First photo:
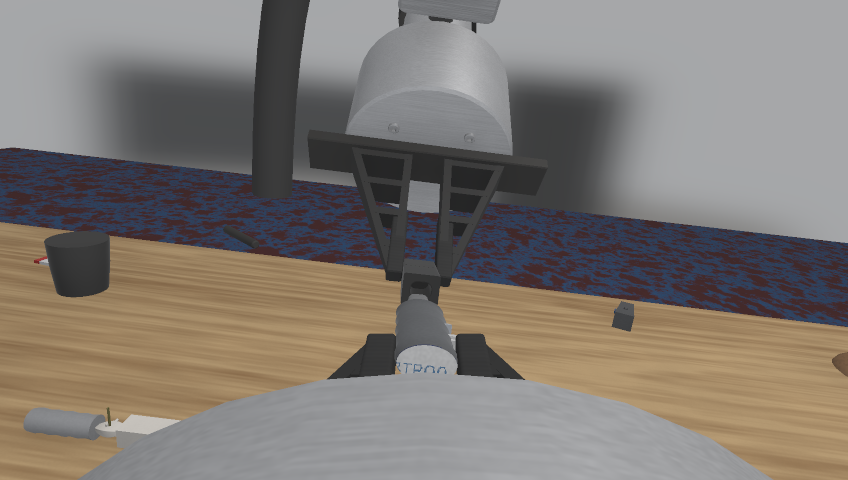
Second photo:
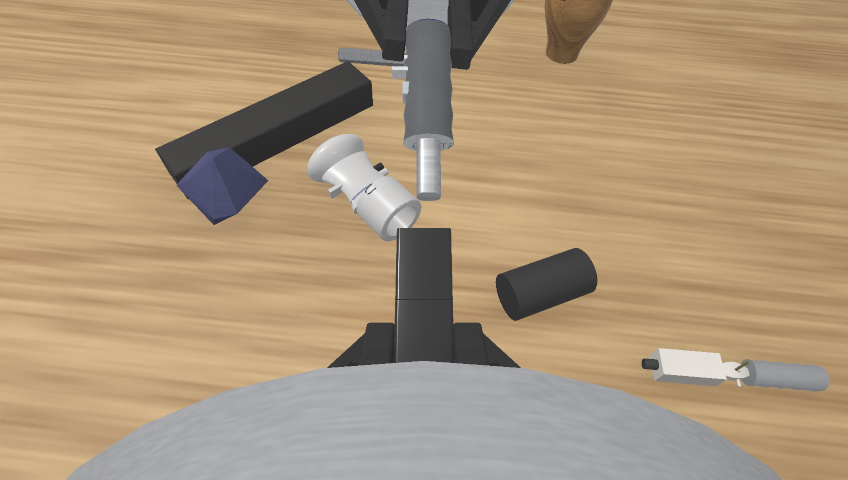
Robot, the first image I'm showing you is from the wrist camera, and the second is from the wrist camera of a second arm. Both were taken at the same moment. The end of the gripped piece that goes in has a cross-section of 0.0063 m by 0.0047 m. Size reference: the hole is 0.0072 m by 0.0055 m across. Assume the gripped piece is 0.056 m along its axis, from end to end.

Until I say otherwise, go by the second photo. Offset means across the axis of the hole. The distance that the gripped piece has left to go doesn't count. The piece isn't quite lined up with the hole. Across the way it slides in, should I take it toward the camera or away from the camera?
toward
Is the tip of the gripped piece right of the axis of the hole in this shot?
Yes
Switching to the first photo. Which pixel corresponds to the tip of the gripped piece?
[417, 301]
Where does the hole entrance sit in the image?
[420, 290]
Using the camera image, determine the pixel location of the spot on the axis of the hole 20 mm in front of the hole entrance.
[423, 304]
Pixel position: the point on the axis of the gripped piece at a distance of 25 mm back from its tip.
[421, 322]
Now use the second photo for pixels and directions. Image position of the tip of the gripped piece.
[428, 196]
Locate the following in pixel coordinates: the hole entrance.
[423, 237]
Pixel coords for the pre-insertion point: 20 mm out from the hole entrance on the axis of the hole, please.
[423, 165]
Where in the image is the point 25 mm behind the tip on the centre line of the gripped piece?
[428, 115]
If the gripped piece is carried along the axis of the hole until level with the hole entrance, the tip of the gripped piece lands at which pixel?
[428, 239]
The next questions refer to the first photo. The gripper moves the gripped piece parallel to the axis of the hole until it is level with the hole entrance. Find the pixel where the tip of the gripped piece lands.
[416, 293]
